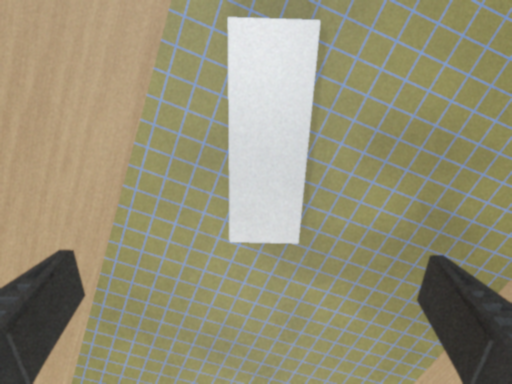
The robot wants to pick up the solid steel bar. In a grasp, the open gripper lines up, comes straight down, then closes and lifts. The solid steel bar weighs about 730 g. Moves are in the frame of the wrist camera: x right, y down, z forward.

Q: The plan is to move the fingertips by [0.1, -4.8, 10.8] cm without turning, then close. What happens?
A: It's held firmly, and lifts cleanly.
